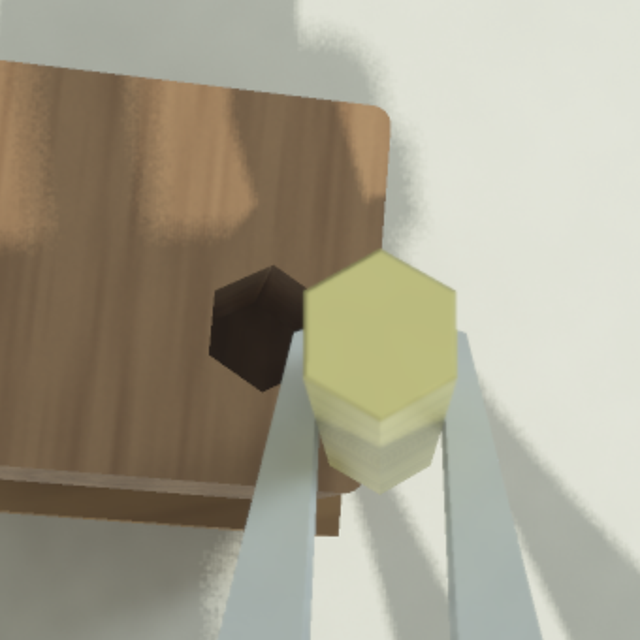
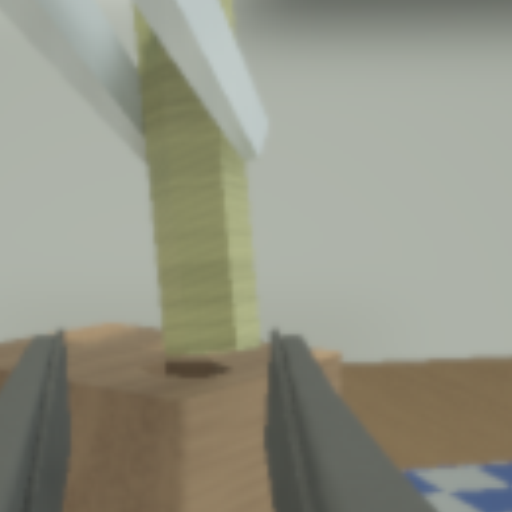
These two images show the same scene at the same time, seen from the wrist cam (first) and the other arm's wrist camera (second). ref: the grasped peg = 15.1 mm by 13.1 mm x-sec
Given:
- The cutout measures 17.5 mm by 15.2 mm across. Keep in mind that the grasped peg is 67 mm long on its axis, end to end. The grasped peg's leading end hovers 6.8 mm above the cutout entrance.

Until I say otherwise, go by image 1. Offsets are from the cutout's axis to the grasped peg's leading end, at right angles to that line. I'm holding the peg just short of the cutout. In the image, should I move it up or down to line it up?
up
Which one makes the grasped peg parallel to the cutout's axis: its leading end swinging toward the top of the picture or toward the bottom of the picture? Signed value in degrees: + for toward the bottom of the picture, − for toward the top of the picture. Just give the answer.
-4
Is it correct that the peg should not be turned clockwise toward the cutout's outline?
No
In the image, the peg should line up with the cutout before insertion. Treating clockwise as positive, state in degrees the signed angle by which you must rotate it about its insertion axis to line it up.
+4°
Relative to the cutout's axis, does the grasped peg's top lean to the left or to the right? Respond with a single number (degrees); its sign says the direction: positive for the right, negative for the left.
-9
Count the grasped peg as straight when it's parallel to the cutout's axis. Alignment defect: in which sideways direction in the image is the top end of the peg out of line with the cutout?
Left
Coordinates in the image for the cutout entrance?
[267, 328]
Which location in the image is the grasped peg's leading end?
[380, 436]
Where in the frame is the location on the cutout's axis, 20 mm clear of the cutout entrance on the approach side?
[282, 305]
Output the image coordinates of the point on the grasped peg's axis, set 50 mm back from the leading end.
[380, 369]
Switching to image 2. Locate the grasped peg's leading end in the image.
[213, 351]
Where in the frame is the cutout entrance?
[185, 368]
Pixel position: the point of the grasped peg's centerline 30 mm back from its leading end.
[195, 156]
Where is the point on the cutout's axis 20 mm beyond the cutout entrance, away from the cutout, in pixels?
[186, 254]
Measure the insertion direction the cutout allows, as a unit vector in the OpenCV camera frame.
[-0.01, 0.97, 0.24]
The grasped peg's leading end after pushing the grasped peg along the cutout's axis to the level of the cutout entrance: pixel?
[212, 393]
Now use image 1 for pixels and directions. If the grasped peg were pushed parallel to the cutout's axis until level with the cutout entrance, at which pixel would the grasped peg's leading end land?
[372, 440]
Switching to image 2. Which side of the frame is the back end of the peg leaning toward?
Left
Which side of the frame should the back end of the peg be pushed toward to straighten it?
Right
